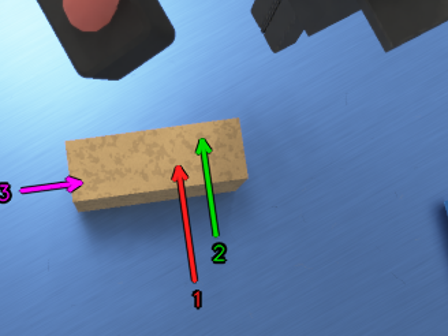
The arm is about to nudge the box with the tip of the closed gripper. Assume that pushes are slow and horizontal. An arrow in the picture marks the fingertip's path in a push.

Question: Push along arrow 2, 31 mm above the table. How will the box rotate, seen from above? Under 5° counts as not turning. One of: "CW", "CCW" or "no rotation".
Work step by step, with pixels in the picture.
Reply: The push goes from [216, 235] to [202, 140].
In the picture, it goes mostly up.
The center of mass is at [154, 167]. Projected to the push's height, it's at [155, 163].
The push's line passes right of the center of mass.
Pushing up, right of the center of mass, turns it counterclockwise.
Answer: CCW
